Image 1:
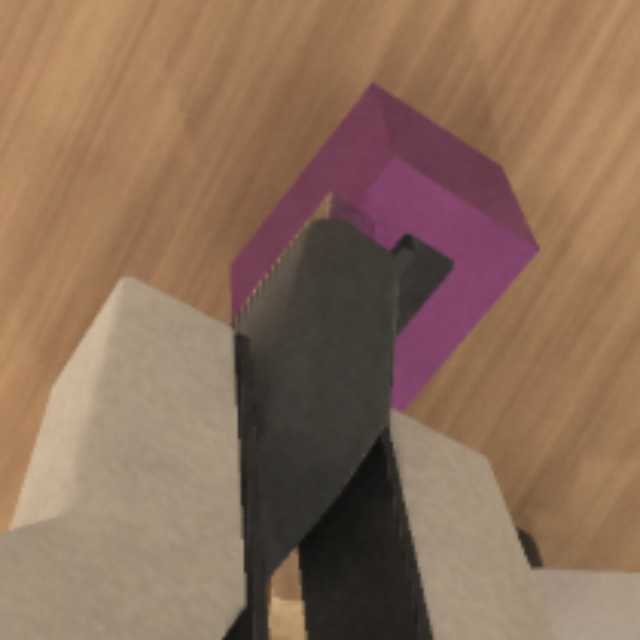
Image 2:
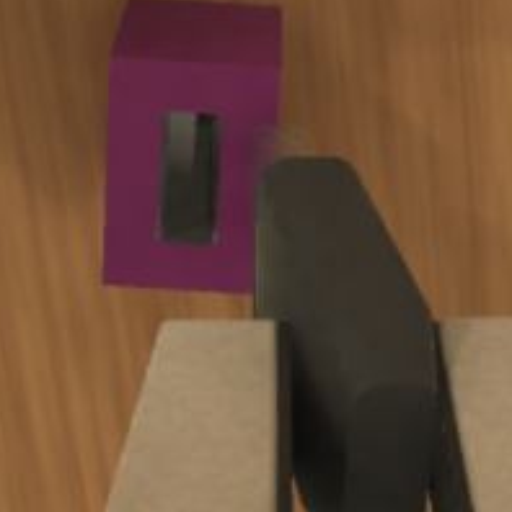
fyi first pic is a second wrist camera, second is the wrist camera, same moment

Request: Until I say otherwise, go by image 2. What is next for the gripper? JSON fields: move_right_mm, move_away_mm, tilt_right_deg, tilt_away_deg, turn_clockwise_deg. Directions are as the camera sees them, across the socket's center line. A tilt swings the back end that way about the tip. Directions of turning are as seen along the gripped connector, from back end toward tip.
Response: {"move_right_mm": -7.5, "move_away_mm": 0.1, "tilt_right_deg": -11, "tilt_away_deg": 0, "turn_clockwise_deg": 1}
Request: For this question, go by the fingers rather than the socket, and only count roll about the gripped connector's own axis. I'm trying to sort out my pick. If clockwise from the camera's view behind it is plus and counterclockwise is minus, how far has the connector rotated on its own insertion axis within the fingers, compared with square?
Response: 4°
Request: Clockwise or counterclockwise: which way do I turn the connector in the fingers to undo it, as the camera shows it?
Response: counterclockwise
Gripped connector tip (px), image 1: (310, 261)
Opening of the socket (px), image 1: (384, 304)
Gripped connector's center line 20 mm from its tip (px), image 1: (286, 372)
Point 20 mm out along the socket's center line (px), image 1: (418, 449)
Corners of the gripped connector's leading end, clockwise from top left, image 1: (331, 188), (377, 221), (290, 332), (244, 300)
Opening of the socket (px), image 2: (189, 179)
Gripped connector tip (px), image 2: (275, 187)
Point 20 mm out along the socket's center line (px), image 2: (172, 298)
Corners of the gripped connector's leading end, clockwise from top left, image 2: (253, 124), (305, 123), (296, 247), (246, 249)
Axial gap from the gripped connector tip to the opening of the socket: 0.5 mm
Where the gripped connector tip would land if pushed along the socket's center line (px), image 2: (275, 184)
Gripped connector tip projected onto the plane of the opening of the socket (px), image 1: (310, 258)
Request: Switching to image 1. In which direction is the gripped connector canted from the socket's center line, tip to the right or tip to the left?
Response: Right
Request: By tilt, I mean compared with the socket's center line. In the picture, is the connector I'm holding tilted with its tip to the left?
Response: No
